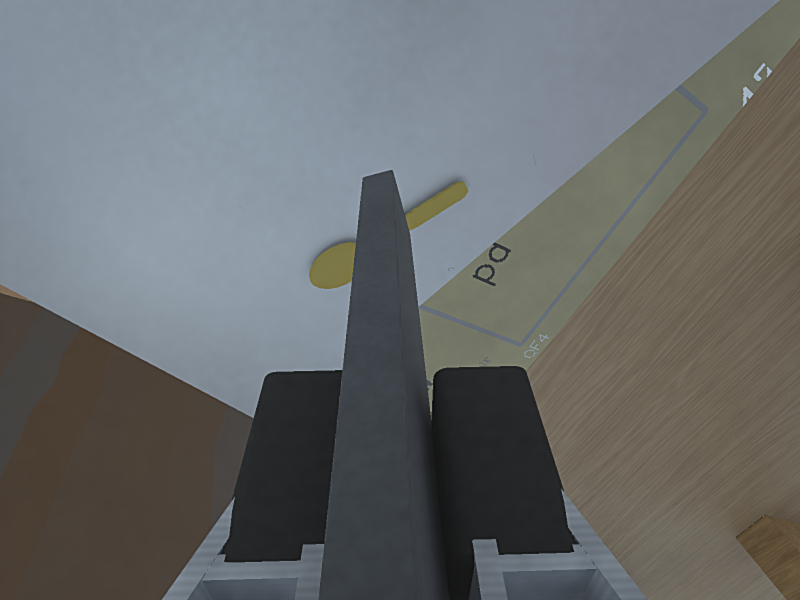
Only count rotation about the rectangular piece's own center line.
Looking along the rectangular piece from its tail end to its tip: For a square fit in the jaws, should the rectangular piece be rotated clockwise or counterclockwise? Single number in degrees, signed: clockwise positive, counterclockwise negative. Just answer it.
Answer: 14
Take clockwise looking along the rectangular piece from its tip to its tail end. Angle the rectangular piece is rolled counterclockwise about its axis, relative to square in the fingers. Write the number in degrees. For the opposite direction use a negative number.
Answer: -14
